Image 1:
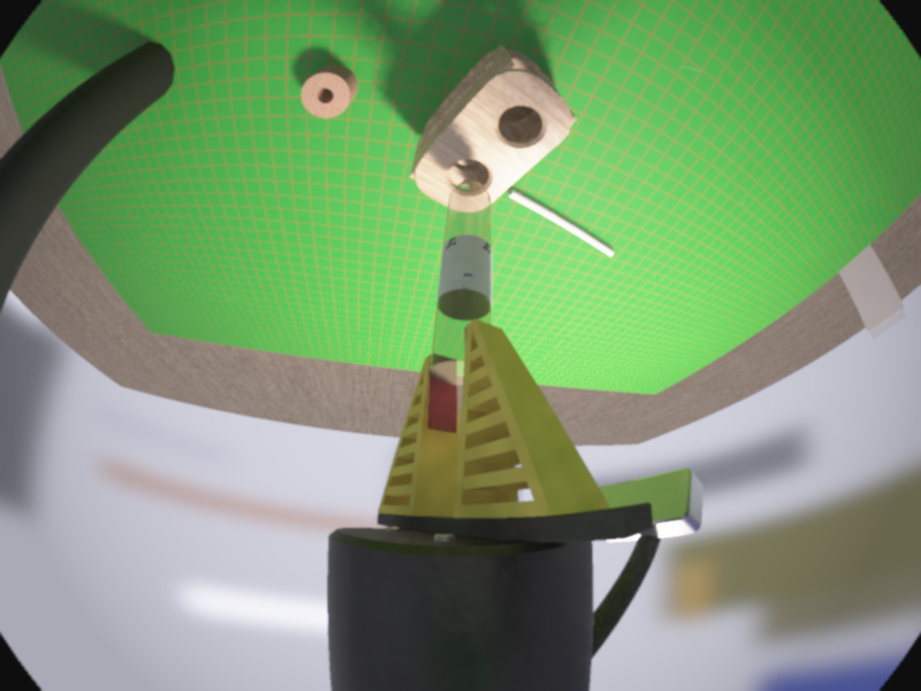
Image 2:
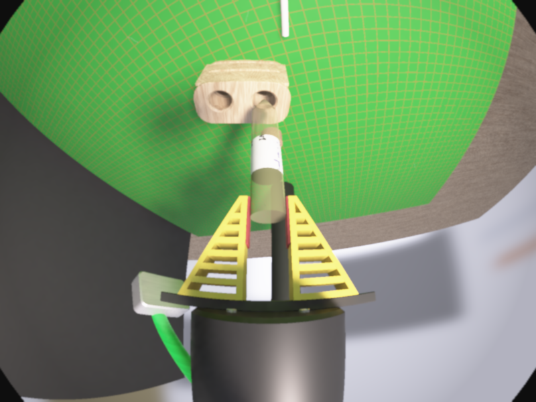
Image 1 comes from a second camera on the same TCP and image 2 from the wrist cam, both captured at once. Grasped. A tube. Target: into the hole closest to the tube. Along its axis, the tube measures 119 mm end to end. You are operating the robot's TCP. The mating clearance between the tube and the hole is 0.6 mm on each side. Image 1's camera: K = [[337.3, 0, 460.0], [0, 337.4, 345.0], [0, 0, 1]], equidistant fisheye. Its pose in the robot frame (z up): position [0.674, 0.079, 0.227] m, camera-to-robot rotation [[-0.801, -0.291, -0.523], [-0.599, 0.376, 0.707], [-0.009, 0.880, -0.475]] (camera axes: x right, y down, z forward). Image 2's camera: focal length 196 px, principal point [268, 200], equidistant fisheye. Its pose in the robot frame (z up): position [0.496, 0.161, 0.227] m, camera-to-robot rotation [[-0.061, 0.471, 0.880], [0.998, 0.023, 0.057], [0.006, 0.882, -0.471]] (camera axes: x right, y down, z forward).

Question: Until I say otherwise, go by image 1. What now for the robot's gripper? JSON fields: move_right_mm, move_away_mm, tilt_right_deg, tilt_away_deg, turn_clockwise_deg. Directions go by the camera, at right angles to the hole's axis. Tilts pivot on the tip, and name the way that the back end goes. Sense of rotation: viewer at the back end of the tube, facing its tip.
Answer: {"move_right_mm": -0.9, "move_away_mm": -0.6, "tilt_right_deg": 2, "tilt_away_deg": 0, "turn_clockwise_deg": 0}
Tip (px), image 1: [470, 179]
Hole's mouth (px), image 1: [469, 177]
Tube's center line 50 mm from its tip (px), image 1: [467, 238]
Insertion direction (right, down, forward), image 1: [0.01, -0.88, 0.48]
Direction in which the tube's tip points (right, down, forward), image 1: [0.05, -0.88, 0.47]
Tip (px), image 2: [263, 101]
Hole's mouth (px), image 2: [263, 101]
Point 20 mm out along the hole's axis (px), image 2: [263, 113]
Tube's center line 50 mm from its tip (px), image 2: [265, 136]
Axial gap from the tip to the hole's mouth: 1.2 mm
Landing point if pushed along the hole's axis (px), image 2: [263, 100]
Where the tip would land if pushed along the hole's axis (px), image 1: [470, 178]
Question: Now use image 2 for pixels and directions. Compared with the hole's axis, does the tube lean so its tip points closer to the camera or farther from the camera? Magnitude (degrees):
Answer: Closer, 2°
